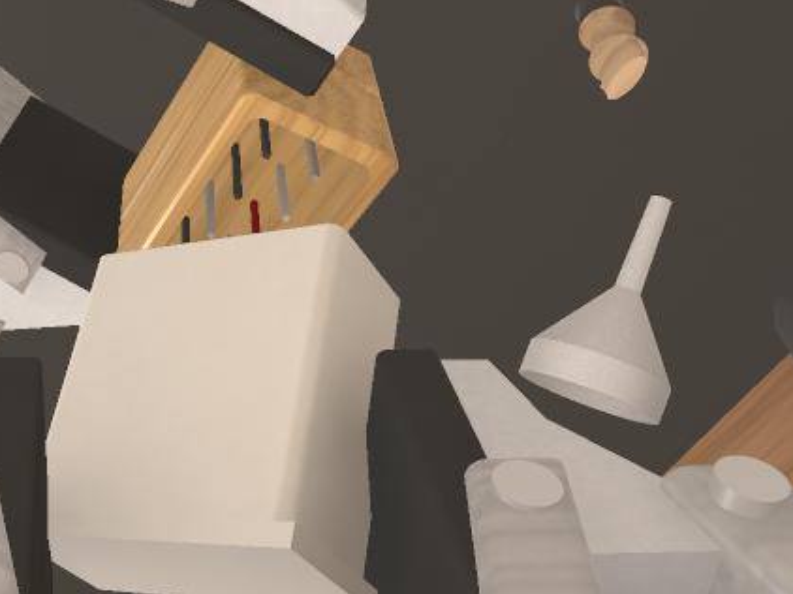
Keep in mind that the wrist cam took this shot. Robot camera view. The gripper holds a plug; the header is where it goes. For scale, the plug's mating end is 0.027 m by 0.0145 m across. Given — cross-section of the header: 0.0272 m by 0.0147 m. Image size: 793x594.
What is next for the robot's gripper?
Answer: Tilt the plug's back end 14° right and 20° towards the camera, pivoting on its leading end. Twist it 32° counterclockwise, as seen from its back end. Shift the plug 0.6 mm right and 4.0 mm away from the camera. Then push it straight in.

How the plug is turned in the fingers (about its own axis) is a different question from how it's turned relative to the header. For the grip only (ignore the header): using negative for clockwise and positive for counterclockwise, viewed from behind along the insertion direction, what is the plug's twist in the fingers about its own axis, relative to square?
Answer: 35°

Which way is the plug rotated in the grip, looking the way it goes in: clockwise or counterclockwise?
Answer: counterclockwise

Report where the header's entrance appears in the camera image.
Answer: [248, 235]

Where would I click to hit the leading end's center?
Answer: [245, 277]

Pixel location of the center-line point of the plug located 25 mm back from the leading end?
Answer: [191, 523]

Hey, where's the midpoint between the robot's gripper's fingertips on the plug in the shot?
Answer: [203, 474]

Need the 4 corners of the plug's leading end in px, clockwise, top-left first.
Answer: [95, 253], [339, 219], [405, 303], [170, 323]

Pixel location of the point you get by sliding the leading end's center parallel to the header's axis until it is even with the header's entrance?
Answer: [241, 206]

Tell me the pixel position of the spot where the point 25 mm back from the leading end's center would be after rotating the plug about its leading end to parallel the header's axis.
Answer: [257, 478]

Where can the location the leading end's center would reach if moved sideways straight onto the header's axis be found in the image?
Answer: [253, 307]
